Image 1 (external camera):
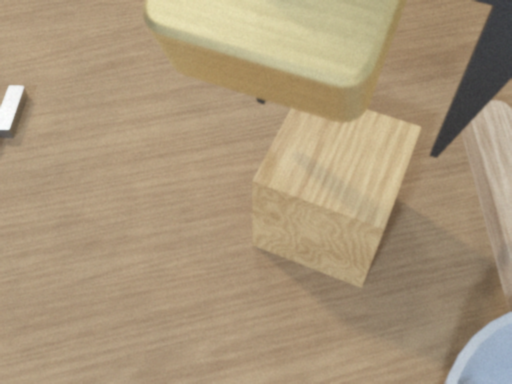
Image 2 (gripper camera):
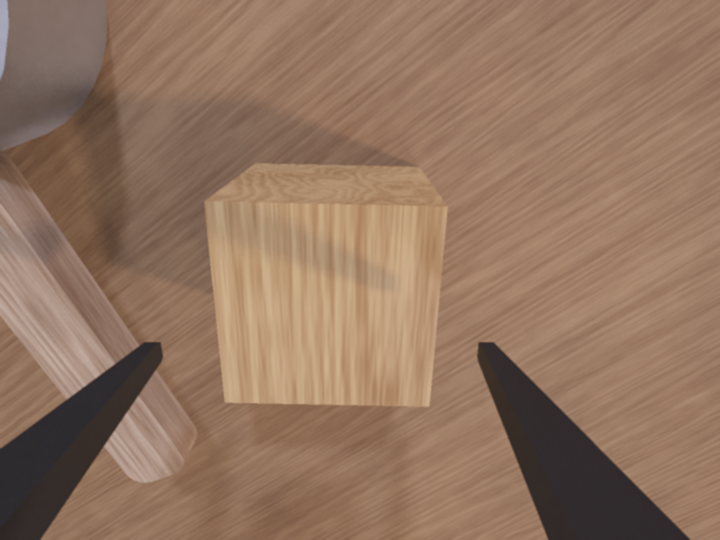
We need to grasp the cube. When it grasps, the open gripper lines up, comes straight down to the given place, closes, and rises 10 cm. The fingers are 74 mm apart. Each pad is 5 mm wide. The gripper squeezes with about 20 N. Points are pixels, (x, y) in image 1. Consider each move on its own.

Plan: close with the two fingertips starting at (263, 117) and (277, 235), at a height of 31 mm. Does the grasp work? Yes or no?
No

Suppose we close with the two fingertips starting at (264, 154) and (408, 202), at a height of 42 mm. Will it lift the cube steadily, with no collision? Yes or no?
Yes

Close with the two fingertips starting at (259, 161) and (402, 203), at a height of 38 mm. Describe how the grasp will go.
It's held firmly, and lifts cleanly.

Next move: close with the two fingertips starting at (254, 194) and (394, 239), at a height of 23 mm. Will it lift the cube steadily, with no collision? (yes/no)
yes

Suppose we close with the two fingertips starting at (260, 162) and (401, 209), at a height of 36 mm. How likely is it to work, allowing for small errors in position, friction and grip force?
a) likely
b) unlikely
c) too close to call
a

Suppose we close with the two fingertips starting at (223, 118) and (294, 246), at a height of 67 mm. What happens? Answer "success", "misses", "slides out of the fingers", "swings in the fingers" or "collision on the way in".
misses

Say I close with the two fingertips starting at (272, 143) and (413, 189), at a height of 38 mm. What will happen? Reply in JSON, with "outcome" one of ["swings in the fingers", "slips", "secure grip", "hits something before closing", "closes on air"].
{"outcome": "secure grip"}

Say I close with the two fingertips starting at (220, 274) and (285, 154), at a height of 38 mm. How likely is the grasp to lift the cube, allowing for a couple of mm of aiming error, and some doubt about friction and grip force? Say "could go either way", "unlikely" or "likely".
unlikely

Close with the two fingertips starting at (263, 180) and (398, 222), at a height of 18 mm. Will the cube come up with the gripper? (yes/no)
yes
